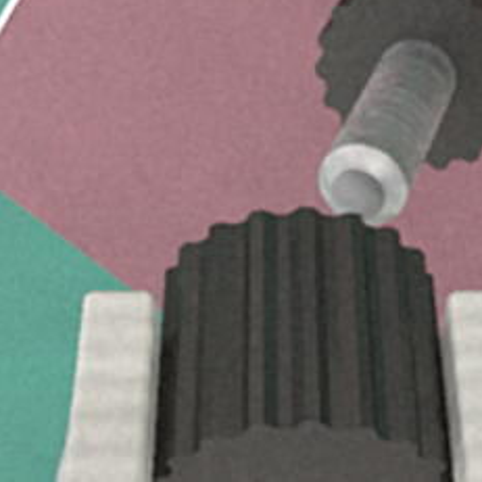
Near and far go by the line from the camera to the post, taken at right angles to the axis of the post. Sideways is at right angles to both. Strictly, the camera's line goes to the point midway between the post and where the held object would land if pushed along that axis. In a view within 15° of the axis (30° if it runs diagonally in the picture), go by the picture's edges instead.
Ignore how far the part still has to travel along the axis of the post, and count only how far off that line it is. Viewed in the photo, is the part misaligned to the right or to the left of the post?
Left

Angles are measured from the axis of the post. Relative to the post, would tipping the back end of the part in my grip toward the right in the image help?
No

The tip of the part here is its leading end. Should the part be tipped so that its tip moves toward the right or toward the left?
Its tip should move toward the right.

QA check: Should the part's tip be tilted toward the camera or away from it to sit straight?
The tip should be tilted 15° away from the camera.

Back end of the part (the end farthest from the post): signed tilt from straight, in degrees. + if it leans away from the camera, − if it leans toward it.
15°

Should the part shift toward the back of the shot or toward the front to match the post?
Toward the front

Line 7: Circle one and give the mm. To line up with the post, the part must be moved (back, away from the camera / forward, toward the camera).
Forward, toward the camera, 3.1 mm
